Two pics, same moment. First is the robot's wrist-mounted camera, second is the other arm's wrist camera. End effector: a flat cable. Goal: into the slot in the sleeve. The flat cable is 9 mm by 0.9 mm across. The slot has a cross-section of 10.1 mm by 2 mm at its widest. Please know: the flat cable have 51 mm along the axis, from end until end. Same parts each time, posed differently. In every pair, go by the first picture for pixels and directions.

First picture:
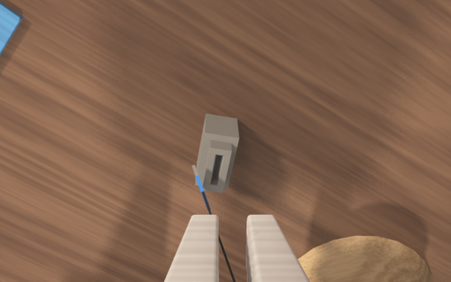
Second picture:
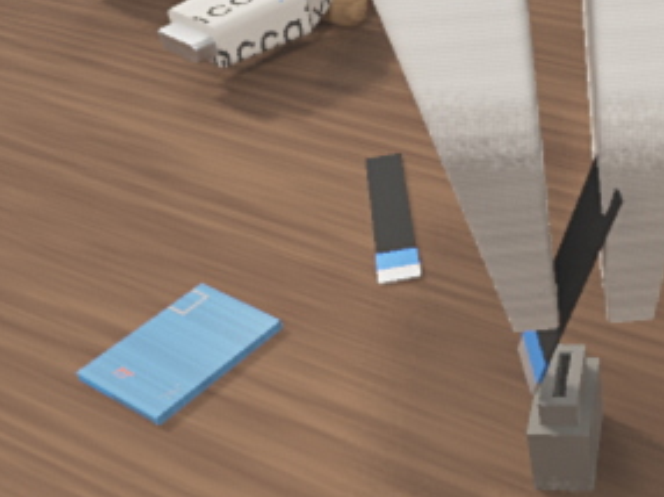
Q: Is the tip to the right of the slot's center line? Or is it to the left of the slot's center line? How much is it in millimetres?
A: Left, 5.7 mm
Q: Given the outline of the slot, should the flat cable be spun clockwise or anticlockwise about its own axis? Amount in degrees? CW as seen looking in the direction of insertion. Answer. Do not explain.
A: Clockwise, 24 degrees
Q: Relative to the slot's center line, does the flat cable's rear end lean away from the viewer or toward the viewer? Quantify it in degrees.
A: Away, 16 degrees

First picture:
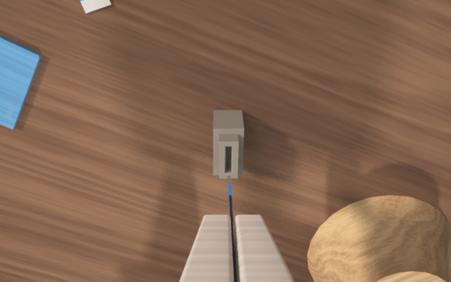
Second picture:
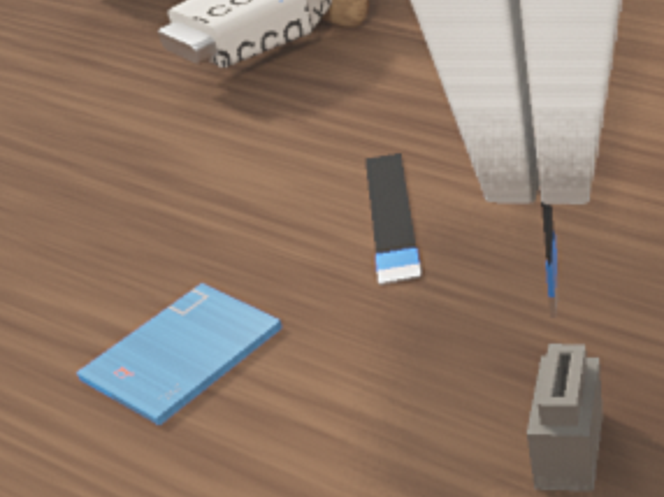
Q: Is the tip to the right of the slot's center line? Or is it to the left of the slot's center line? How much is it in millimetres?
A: 0.0 mm
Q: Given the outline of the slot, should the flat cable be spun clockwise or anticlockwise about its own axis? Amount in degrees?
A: Clockwise, 4 degrees
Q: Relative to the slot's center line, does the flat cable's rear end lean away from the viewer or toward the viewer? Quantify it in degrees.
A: Toward, 2 degrees

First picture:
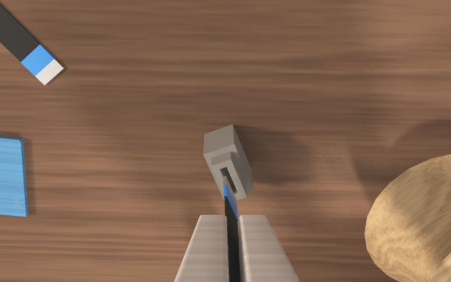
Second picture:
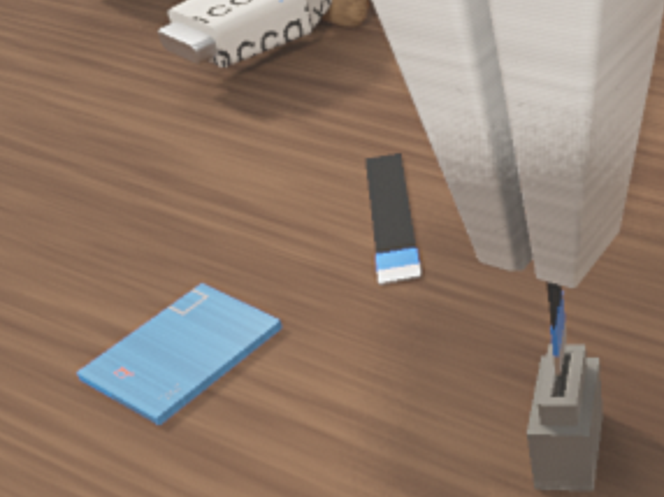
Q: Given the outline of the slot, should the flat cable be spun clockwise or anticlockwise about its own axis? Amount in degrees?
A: 0 degrees
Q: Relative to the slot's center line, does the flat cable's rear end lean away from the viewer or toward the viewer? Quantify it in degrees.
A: 0 degrees

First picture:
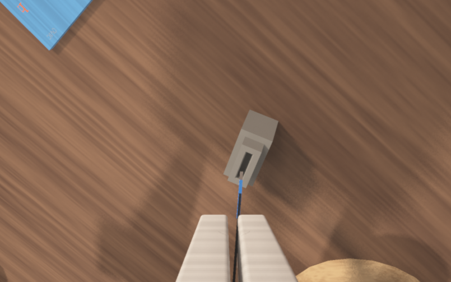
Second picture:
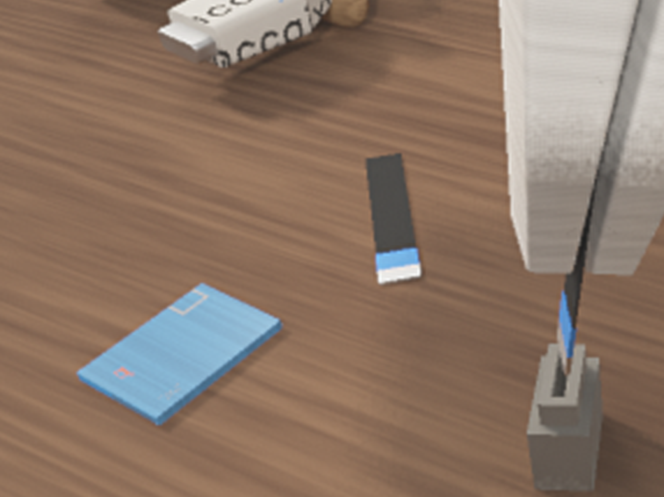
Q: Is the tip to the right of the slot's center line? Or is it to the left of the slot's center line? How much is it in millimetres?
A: Right, 0.8 mm
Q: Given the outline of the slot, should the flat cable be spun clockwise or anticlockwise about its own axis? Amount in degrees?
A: Clockwise, 15 degrees
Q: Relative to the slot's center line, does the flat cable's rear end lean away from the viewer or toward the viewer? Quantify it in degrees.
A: 0 degrees
